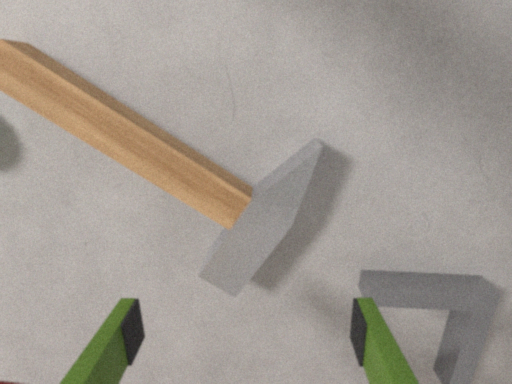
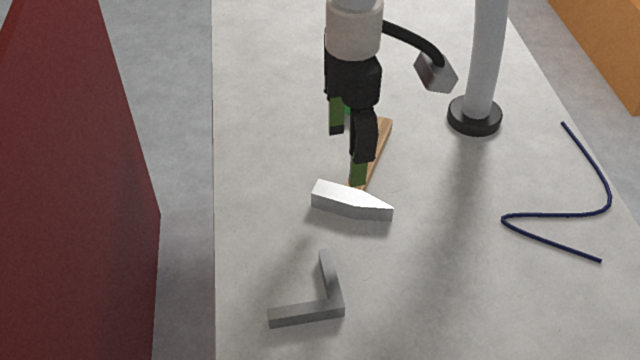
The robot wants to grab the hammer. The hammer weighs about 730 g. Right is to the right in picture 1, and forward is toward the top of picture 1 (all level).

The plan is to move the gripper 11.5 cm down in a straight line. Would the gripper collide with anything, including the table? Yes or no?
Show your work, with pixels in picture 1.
Path of the gripper's tip: (245, 317) to (254, 213)
Height above the table: 10.4 cm to -1.2 cm
After 10.5 cm, a finger hits the table at (317, 206).
Answer: Yes
